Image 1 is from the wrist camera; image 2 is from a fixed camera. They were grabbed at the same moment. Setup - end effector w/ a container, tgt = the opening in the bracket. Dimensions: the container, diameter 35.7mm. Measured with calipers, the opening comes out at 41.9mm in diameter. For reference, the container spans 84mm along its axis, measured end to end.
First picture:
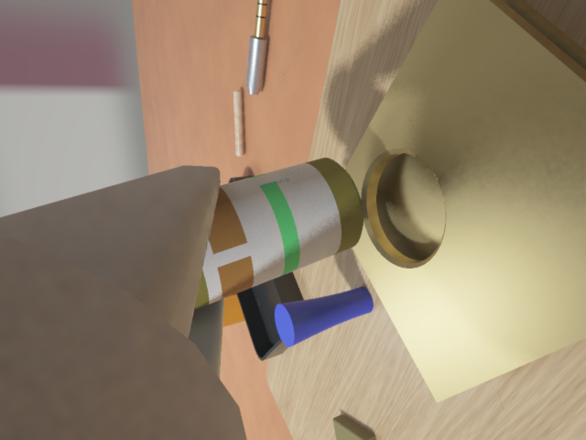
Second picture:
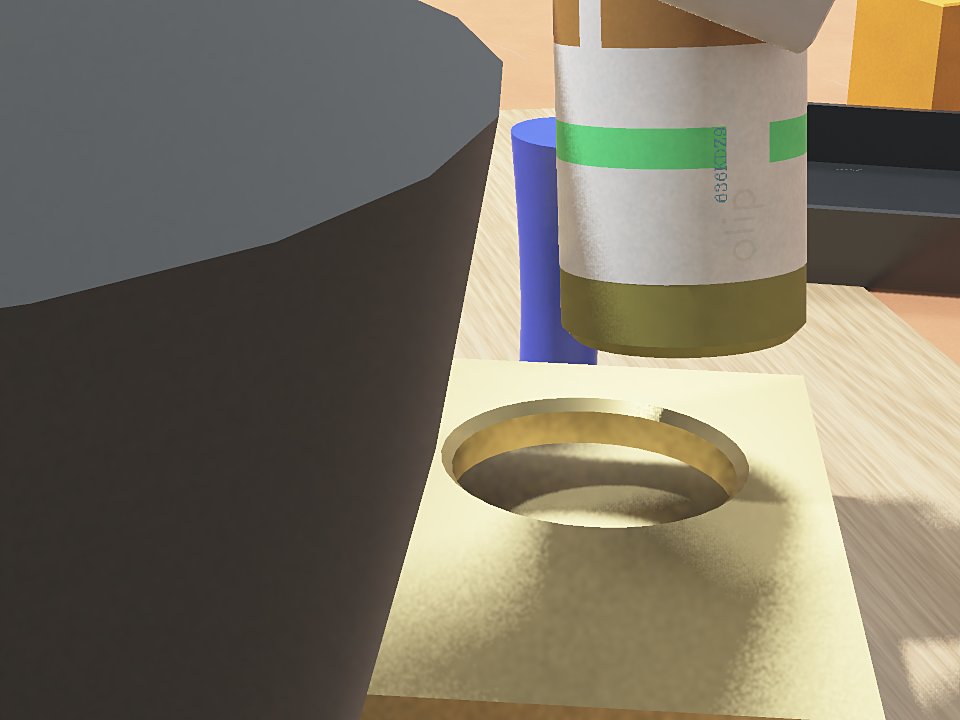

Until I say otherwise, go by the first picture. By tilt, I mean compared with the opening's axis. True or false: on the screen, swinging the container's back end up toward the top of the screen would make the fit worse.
False
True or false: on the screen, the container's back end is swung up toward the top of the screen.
False
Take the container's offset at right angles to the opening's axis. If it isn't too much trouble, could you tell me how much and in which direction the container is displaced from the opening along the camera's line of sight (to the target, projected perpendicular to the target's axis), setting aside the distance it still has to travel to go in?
12.4 mm away from the camera
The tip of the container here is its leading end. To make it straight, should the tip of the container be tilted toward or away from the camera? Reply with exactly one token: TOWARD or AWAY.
AWAY
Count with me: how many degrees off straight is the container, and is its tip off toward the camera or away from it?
5 degrees, toward the camera.
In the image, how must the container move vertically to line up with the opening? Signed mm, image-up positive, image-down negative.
-6.4 mm
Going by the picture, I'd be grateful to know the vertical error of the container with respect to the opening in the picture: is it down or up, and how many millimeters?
Up, 6.4 mm
